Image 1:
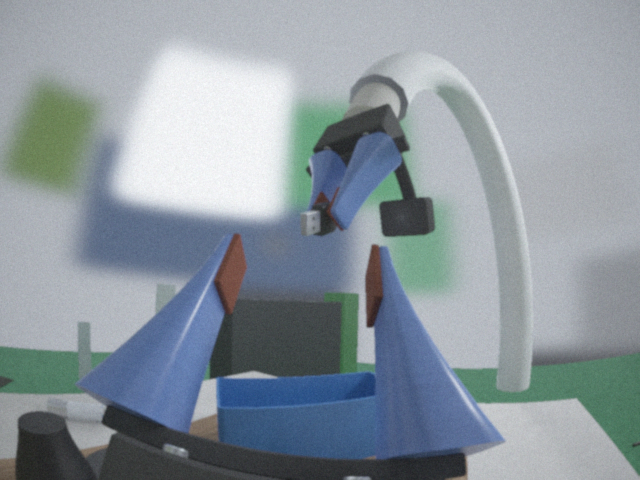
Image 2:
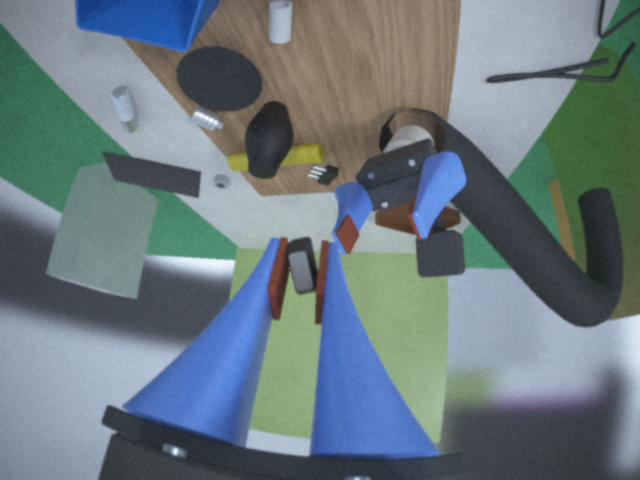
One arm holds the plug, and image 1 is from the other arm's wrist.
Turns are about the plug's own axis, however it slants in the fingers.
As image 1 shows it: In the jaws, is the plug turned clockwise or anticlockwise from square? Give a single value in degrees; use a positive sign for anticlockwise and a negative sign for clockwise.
-16

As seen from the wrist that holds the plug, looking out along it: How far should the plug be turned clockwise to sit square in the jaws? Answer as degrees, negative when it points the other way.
16

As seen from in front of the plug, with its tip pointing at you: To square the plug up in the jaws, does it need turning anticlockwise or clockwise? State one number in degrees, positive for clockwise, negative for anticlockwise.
-16
